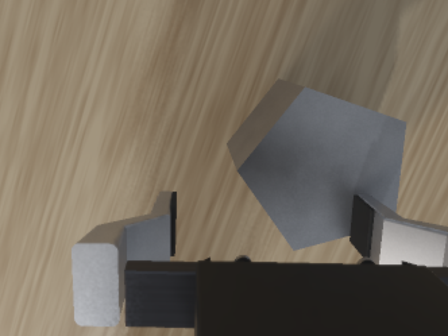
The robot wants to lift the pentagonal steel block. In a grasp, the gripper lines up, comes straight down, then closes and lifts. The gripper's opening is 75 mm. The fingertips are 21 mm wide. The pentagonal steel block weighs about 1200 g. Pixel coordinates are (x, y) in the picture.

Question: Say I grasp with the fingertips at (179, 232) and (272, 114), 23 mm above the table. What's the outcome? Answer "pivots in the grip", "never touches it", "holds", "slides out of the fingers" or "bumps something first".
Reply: bumps something first
